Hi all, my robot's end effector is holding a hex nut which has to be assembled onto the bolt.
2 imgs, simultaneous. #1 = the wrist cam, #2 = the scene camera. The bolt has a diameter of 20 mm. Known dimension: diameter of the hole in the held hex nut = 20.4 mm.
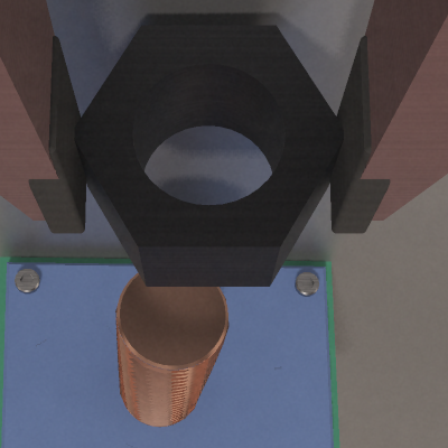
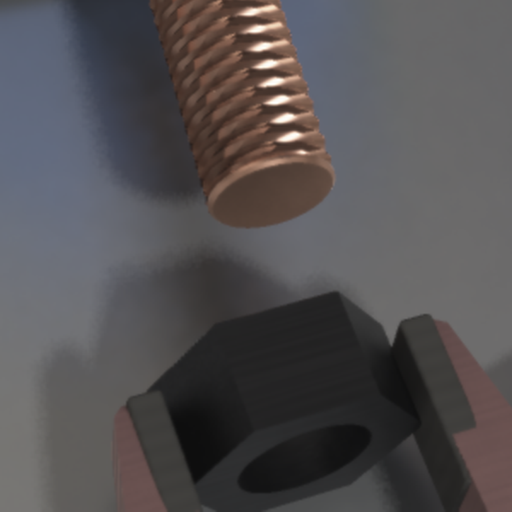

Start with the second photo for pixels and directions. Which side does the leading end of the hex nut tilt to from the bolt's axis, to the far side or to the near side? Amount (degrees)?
1 degree to the near side
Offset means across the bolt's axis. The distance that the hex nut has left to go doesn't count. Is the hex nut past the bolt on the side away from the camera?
Yes
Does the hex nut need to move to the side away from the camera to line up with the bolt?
No
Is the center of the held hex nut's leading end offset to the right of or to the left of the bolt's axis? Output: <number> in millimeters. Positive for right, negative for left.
-7.7
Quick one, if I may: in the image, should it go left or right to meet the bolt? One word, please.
right
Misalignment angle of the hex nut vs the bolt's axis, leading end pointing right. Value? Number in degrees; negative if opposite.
-5
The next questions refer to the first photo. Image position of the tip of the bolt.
[173, 314]
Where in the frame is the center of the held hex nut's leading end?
[208, 187]
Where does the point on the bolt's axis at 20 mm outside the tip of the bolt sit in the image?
[179, 276]
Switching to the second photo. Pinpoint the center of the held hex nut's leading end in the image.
[265, 356]
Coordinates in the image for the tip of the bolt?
[273, 196]
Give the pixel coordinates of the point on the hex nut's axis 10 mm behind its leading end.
[288, 416]
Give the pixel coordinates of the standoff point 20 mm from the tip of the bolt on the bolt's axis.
[309, 316]
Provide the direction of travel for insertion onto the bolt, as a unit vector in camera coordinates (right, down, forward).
[-0.25, -0.83, 0.50]
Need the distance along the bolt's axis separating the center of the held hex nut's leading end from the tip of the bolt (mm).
17.9
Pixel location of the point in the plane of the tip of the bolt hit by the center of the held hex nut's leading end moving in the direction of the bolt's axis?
[235, 251]
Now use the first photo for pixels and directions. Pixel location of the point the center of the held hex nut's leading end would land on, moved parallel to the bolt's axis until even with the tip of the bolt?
[198, 231]
